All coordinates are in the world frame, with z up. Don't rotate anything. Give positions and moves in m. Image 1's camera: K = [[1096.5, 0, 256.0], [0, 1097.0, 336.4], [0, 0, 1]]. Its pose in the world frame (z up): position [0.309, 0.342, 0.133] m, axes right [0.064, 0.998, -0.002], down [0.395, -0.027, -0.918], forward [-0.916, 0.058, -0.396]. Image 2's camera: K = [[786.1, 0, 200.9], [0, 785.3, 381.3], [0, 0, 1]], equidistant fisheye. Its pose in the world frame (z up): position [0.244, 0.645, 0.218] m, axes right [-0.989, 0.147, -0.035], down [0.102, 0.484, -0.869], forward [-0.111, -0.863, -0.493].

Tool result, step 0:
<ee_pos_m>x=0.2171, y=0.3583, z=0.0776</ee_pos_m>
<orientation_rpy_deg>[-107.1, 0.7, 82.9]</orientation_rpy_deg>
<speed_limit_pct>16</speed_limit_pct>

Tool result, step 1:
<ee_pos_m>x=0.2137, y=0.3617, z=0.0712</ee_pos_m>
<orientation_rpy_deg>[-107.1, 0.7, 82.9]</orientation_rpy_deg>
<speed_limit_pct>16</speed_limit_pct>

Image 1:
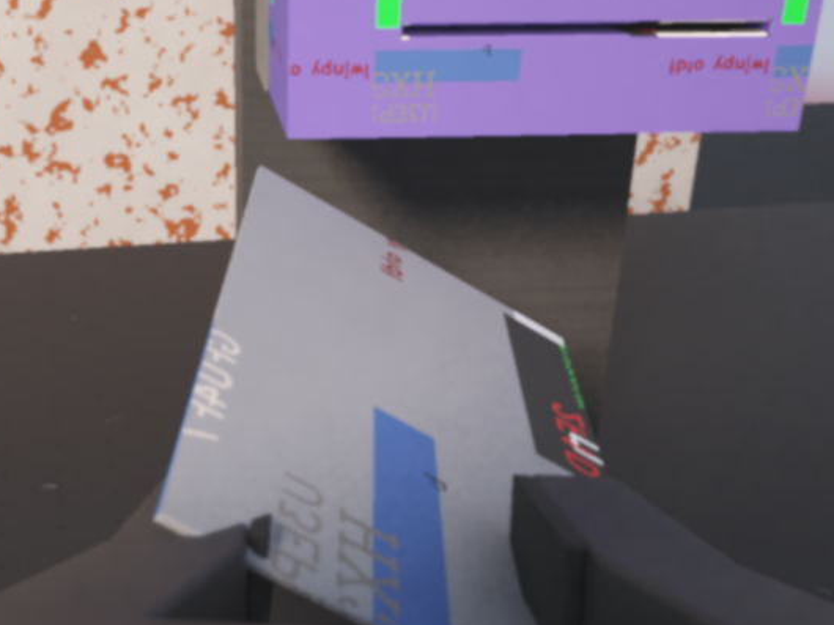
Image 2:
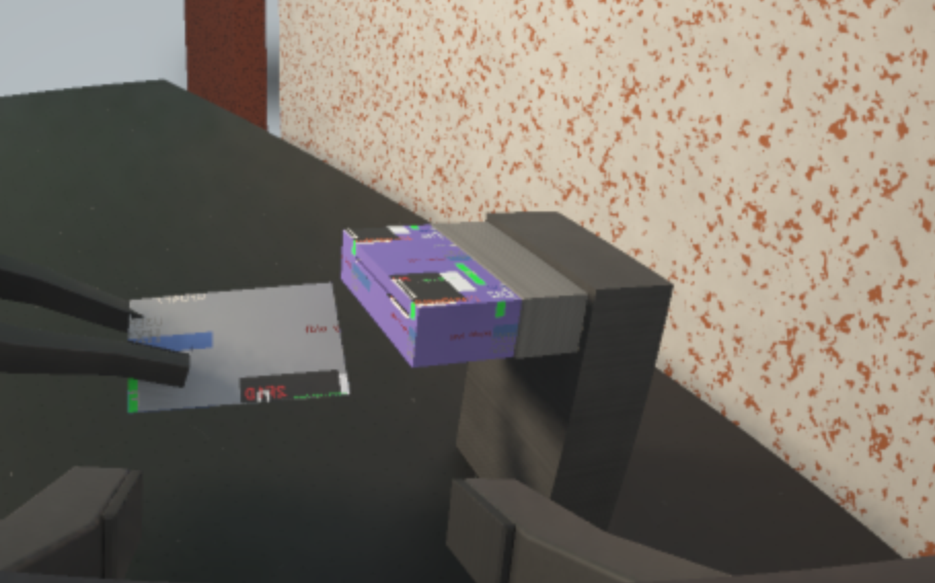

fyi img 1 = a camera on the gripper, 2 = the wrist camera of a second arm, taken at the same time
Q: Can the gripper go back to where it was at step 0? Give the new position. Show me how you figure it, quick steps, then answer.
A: Now at x=0.2137, y=0.3617, z=0.0712
Move by x=0.0034, y=-0.0034, z=0.0064
x: 0.2137 + 0.0034 = 0.2171
y: 0.3617 - 0.0034 = 0.3583
z: 0.0712 + 0.0064 = 0.0776
Final answer: x=0.2171, y=0.3583, z=0.0776
